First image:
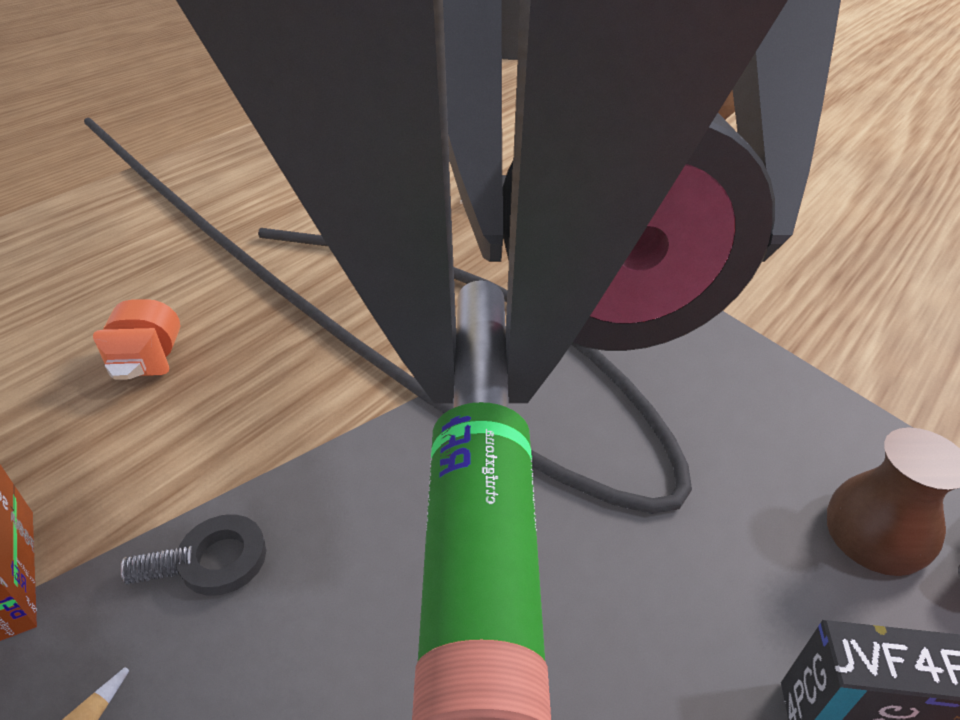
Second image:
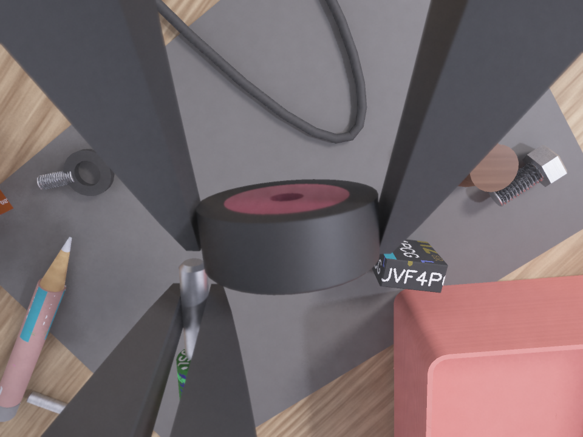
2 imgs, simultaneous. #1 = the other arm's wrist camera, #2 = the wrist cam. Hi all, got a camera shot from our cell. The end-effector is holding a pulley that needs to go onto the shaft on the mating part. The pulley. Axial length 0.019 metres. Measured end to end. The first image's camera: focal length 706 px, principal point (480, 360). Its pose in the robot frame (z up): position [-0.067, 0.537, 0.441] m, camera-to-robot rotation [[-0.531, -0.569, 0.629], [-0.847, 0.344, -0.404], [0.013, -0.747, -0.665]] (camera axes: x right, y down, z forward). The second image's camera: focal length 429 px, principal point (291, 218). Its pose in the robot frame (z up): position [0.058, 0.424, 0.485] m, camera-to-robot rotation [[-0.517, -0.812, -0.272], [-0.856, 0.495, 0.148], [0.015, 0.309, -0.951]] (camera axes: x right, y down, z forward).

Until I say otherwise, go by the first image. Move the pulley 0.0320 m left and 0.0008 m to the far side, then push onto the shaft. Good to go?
No. Swing the pulley's tail end 5.9° right and 2.2° to the near side, pivoting on its leading end. Then make that move, and push it straight on.
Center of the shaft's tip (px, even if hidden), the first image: (480, 295)
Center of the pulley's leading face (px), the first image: (643, 249)
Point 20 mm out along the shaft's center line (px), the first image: (480, 238)
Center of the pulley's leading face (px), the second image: (291, 257)
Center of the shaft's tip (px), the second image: (192, 262)
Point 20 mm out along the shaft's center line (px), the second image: (188, 202)
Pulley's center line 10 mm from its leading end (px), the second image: (289, 225)
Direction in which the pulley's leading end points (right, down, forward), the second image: [0.08, 0.96, 0.27]
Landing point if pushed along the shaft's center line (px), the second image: (291, 273)
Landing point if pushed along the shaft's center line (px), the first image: (648, 265)
